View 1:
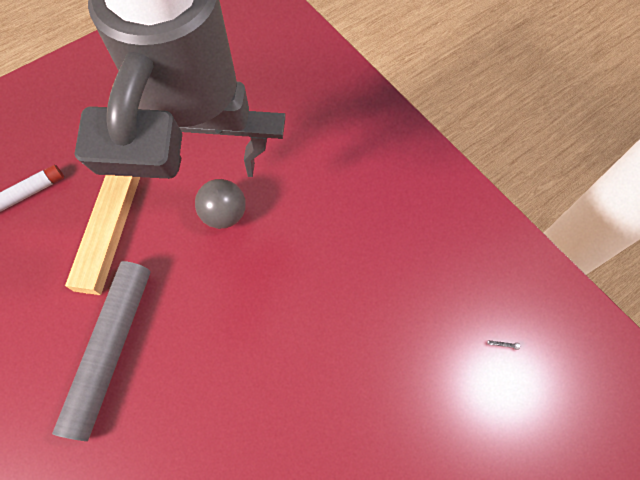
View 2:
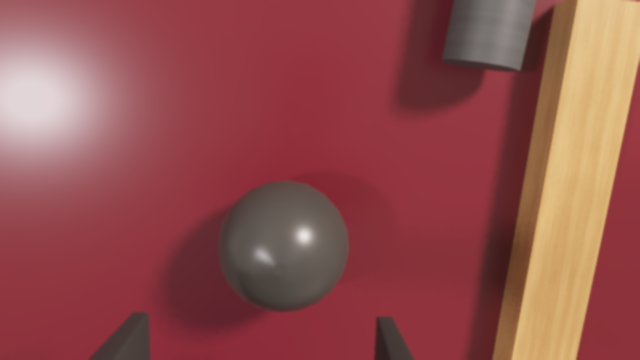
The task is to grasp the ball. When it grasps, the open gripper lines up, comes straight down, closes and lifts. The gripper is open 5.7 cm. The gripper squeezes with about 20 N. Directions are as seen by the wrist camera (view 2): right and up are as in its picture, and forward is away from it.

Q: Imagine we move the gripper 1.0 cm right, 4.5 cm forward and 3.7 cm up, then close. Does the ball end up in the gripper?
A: No.

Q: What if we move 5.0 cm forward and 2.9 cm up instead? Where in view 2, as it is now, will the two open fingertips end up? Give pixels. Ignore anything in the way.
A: [200, 209] and [359, 212]

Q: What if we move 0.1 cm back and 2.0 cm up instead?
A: [147, 260] and [375, 265]

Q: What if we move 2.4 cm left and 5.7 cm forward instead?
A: [137, 287] and [292, 290]

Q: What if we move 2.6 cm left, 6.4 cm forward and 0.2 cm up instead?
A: [139, 278] and [288, 281]
